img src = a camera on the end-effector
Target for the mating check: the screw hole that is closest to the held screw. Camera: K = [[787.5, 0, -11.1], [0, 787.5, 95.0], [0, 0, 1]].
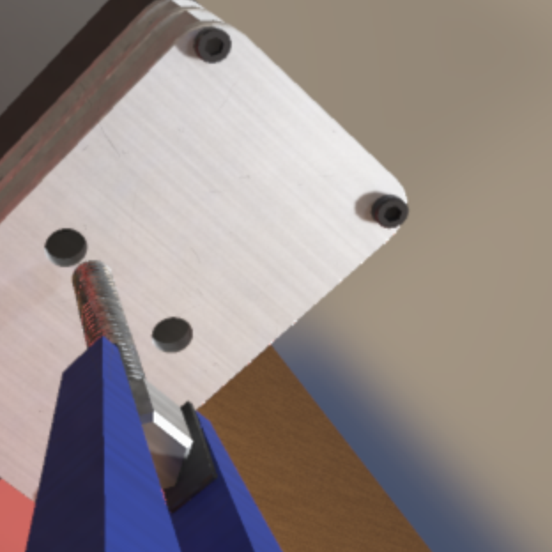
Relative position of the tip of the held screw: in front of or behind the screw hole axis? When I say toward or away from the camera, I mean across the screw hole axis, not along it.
Behind
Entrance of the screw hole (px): (65, 247)
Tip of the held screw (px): (91, 277)
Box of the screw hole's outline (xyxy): [44, 228, 87, 267]
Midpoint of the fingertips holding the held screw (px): (135, 390)
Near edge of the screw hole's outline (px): (61, 228)
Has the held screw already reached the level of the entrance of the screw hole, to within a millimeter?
No
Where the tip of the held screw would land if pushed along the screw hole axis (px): (84, 250)
